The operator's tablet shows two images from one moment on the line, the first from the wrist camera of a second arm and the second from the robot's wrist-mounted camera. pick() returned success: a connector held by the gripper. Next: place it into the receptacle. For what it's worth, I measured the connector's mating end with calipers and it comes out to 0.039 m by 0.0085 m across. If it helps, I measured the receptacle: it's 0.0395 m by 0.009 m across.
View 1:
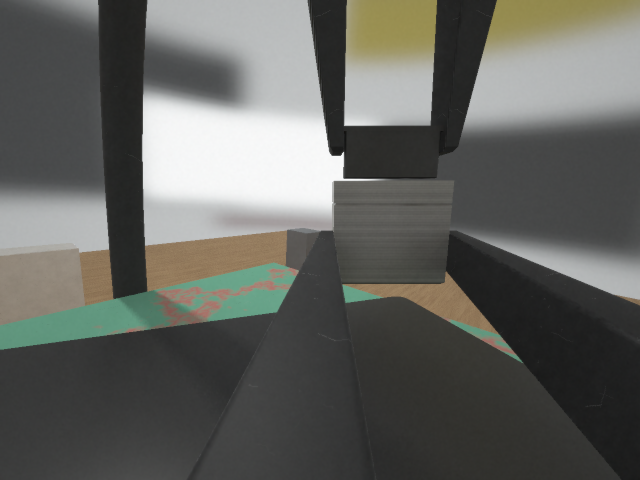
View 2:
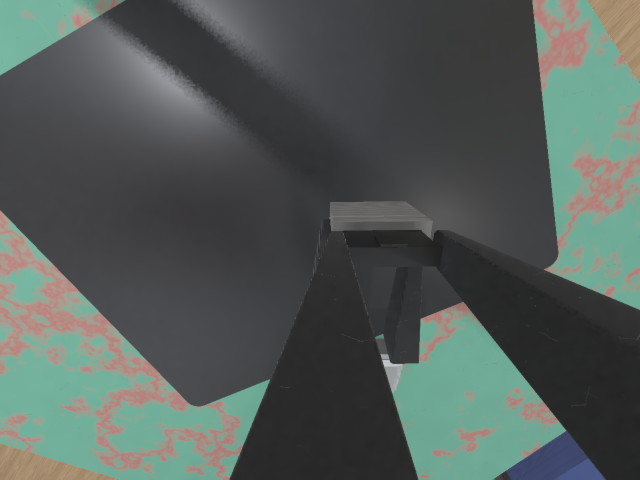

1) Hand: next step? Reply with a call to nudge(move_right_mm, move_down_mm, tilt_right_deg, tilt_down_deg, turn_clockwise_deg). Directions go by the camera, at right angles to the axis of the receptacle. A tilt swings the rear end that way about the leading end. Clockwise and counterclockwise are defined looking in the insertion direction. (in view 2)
nudge(0.0, 0.0, 0, 0, 0)
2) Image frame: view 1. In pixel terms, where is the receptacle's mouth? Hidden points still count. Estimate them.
(388, 181)
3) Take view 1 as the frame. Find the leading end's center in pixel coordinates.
(388, 178)
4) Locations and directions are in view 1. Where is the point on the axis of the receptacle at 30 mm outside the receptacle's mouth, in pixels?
(392, 106)
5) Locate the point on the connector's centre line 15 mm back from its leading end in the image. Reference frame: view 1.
(390, 142)
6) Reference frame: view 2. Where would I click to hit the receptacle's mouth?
(381, 238)
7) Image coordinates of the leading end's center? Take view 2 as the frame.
(381, 239)
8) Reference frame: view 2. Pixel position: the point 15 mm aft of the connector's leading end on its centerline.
(389, 251)
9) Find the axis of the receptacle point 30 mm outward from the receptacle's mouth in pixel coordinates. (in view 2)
(398, 266)
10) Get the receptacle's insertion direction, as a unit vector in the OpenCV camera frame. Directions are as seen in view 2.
[0.00, -0.36, 0.93]
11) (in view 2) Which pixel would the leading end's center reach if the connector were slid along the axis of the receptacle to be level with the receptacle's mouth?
(381, 238)
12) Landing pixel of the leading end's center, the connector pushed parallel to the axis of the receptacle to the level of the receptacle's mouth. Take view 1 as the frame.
(388, 181)
